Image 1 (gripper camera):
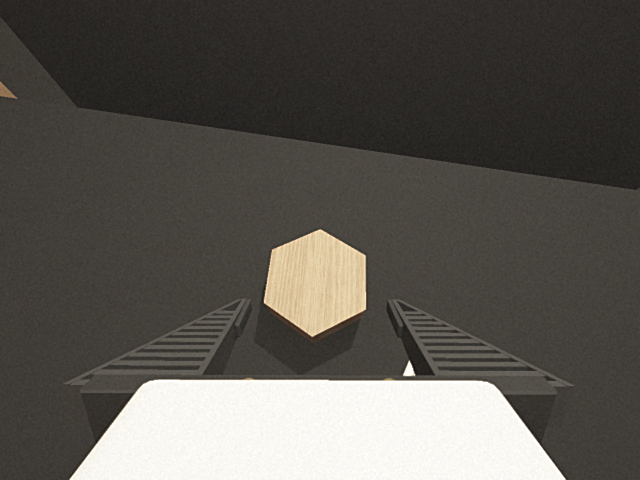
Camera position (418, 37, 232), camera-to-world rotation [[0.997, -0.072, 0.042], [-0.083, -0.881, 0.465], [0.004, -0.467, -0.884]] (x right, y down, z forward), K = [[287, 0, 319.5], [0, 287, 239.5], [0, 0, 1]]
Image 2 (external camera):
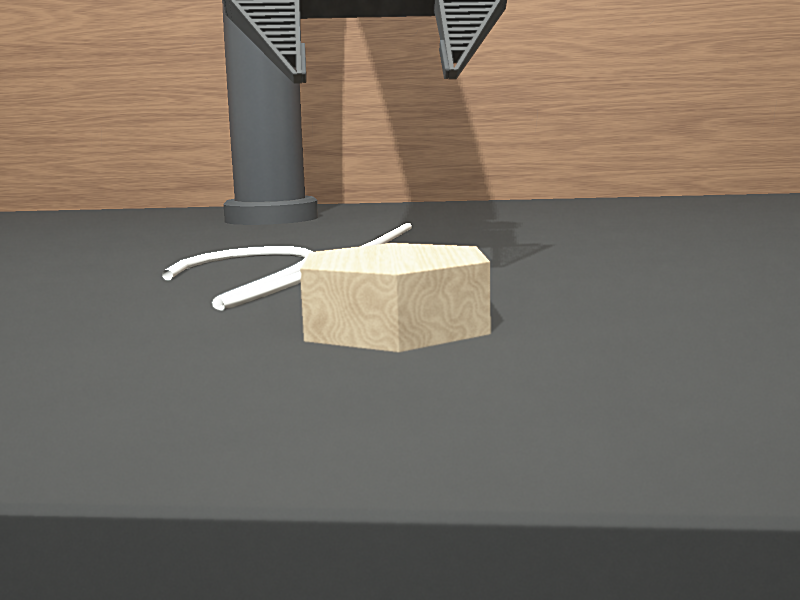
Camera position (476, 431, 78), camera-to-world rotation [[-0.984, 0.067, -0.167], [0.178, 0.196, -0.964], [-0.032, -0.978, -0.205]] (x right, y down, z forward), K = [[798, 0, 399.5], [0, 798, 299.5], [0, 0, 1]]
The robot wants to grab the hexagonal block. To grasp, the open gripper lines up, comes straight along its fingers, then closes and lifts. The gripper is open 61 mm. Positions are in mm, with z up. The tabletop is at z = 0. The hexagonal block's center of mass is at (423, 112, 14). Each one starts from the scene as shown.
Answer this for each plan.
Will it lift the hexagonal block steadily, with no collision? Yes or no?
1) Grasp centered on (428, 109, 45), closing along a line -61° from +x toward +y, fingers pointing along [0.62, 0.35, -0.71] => No
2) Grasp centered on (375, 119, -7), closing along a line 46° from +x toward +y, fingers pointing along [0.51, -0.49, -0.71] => No
